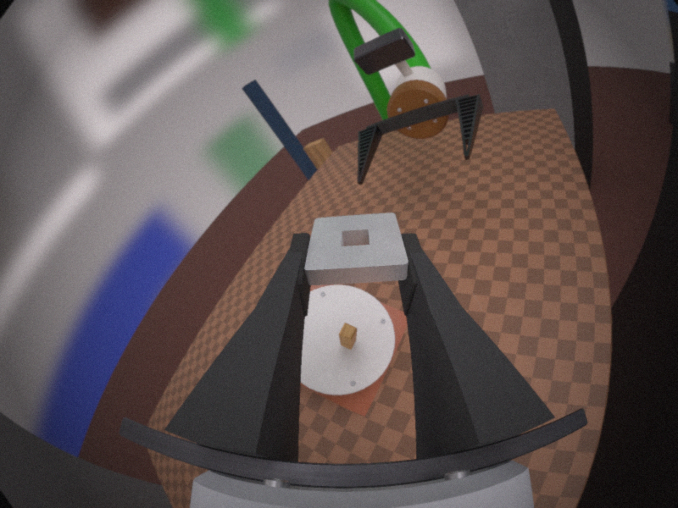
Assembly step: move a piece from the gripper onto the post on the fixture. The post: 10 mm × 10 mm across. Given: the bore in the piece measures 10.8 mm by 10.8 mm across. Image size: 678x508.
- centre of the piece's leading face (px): [356, 252]
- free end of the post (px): [348, 330]
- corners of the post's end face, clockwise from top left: [345, 323], [355, 328], [350, 338], [340, 333]
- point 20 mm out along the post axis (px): [347, 323]
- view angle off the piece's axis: 52.7 degrees
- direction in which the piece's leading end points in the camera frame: [0.10, 0.79, 0.61]
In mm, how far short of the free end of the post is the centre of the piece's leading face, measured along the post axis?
Can't tell exactly when looking along the axis: about 84 to 103 mm. A side view would settle it.
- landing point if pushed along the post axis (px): [354, 318]
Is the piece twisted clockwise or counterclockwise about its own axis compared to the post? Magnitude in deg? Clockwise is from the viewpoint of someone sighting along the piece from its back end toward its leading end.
counterclockwise, 26.6 degrees
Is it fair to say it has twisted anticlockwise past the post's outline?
Yes
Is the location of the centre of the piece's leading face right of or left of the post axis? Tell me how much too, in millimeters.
right, 4 mm
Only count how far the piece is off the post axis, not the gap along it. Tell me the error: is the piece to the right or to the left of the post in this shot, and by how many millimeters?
To the right, 4 millimeters
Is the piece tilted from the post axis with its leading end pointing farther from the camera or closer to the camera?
closer
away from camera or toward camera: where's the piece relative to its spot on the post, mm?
away from camera, 9 mm
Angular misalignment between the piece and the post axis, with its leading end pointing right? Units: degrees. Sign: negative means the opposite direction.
4.7
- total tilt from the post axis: 21.7 degrees
